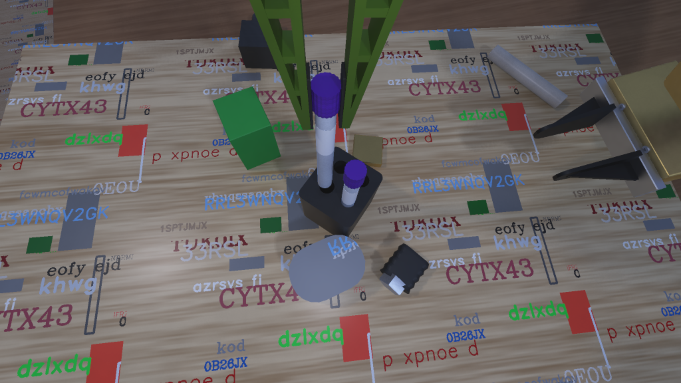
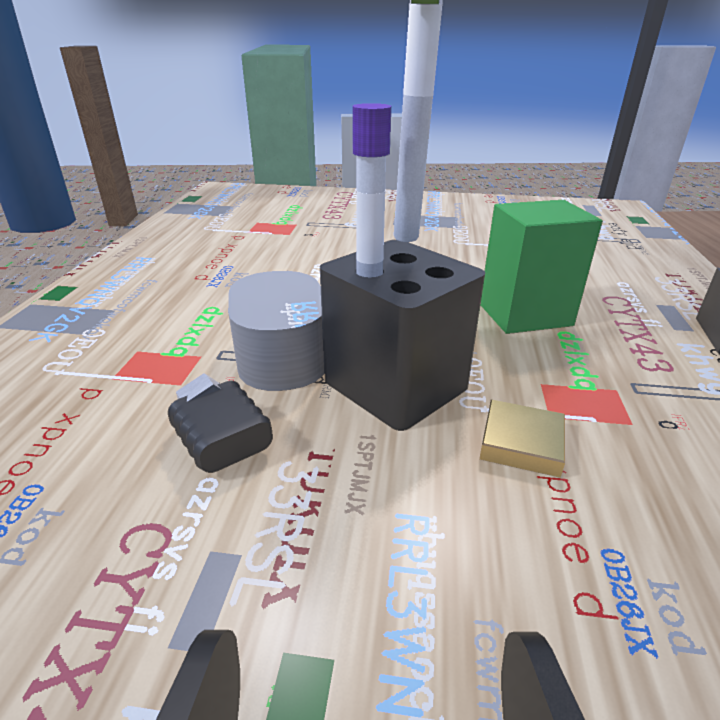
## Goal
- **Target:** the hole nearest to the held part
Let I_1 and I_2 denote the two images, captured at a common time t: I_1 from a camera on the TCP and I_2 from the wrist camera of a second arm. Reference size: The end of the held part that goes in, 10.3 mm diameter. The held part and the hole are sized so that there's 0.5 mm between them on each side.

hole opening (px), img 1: (326, 186)
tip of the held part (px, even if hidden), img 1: (324, 182)
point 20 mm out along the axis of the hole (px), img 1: (327, 176)
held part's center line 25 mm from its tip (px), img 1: (324, 167)
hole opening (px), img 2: (403, 258)
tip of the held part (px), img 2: (406, 237)
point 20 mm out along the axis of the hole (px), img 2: (405, 210)
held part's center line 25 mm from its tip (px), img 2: (411, 174)
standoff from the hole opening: 0.008 m
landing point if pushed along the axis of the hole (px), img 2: (405, 256)
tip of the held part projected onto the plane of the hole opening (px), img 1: (324, 185)
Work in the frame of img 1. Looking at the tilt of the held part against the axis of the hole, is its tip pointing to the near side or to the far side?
near side
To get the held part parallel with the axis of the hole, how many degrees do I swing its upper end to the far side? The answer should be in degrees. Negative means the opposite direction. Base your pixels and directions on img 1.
-1.8
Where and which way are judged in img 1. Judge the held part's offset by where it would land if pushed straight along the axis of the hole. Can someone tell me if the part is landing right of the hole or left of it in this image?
It's landing left of it.
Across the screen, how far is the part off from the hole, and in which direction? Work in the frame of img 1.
2 mm to the left
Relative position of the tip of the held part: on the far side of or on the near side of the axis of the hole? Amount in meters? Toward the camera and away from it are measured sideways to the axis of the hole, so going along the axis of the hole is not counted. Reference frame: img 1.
0.000 m
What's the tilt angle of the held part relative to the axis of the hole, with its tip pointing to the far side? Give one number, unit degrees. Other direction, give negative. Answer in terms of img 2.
0.5
